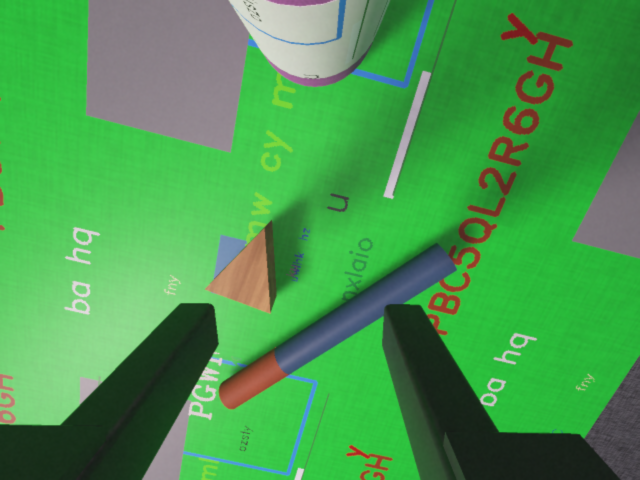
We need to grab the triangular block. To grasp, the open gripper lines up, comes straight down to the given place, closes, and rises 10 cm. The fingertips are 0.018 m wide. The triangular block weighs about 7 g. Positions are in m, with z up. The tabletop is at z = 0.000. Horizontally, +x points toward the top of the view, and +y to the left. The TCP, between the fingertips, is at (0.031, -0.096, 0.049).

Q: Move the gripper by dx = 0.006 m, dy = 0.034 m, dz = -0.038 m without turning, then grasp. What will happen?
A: It's held firmly, and lifts cleanly.
